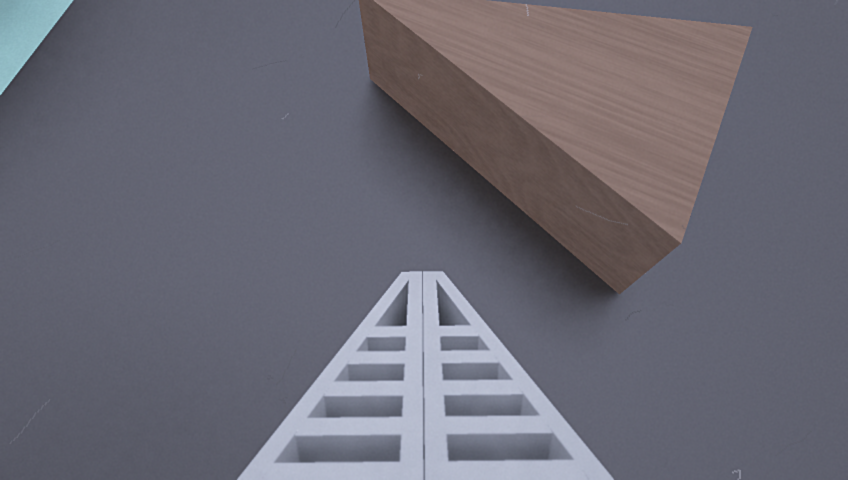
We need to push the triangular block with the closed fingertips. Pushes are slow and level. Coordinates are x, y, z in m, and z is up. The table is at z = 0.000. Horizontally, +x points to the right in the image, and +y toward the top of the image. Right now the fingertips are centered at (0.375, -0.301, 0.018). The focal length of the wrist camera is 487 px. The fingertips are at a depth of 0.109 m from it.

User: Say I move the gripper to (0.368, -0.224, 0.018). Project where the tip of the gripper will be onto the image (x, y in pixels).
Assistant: (399, 38)

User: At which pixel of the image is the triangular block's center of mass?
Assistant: (567, 118)

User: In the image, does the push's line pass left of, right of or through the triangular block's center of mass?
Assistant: Left of it

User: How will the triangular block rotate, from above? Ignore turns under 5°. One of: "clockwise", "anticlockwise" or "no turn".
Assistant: clockwise

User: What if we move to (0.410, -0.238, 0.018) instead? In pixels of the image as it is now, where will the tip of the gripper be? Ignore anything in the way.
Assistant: (550, 75)
